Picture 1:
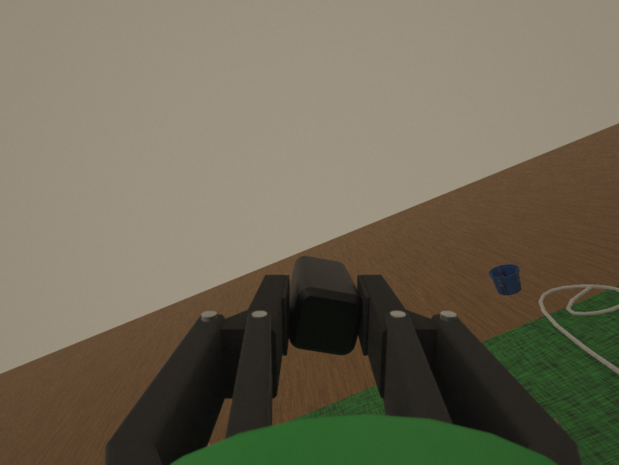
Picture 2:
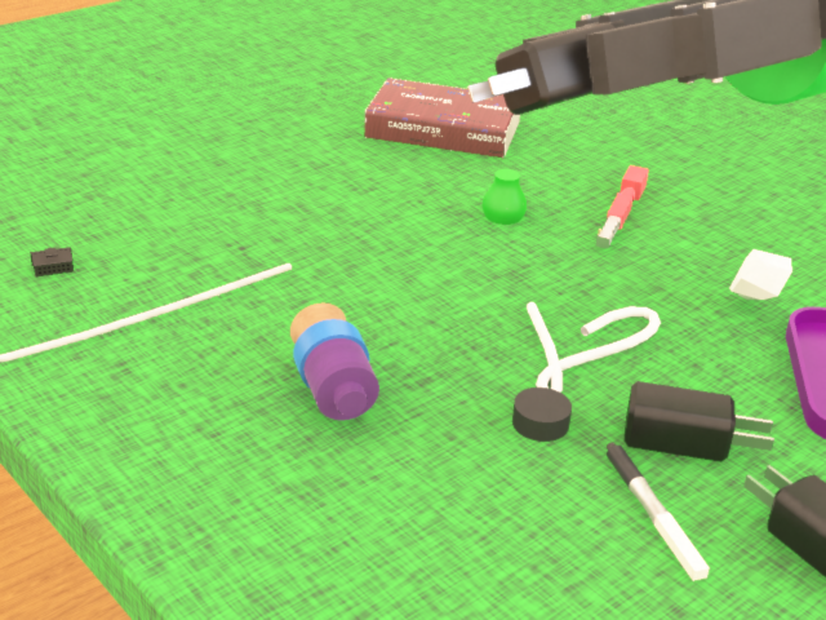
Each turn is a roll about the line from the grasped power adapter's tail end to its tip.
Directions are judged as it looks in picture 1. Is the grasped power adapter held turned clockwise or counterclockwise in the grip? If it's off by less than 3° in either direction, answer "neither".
Clockwise
